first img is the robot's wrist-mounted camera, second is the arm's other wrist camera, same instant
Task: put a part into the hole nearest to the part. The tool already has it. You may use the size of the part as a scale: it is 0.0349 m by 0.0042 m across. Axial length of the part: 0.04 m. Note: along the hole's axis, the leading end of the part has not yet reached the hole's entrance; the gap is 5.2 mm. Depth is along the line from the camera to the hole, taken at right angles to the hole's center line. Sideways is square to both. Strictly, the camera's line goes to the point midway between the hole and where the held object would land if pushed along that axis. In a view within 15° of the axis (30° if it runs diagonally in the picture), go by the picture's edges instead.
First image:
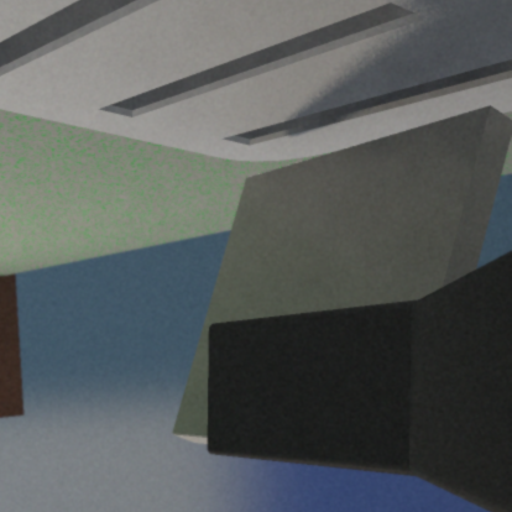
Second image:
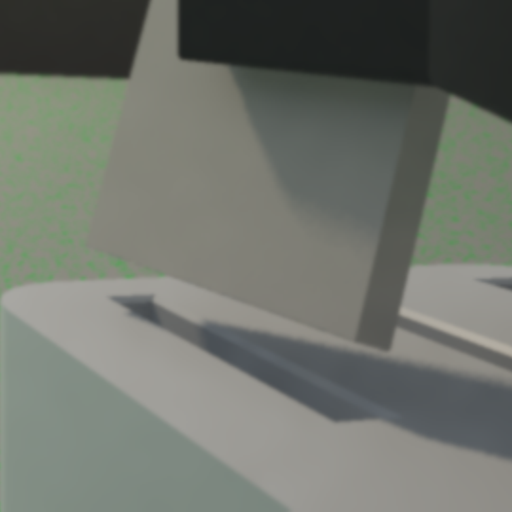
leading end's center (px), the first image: (361, 152)
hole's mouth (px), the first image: (361, 108)
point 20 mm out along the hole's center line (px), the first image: (355, 267)
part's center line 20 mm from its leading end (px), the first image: (320, 299)
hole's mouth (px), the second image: (228, 346)
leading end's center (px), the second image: (213, 291)
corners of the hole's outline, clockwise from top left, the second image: (113, 297), (152, 296), (390, 415), (336, 418)
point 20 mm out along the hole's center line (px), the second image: (227, 140)
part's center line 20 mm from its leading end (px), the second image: (264, 94)
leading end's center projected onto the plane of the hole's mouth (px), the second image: (213, 345)
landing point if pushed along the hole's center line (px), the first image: (363, 111)
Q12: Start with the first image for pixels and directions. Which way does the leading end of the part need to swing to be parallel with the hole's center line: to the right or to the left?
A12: left
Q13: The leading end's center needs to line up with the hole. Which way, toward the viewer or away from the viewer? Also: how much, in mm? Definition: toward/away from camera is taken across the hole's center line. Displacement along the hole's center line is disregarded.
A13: toward, 1.3 mm
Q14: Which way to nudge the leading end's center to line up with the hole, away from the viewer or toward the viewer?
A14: toward
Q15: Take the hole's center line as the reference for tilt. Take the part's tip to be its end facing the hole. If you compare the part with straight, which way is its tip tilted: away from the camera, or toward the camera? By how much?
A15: Away from the camera, 14 degrees
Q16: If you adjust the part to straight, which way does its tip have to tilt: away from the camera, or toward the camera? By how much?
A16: Toward the camera, 14 degrees
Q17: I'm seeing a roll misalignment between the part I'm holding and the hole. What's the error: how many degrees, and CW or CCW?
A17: 10° CCW
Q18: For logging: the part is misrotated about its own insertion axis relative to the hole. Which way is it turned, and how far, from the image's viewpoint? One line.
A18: counterclockwise 10 degrees
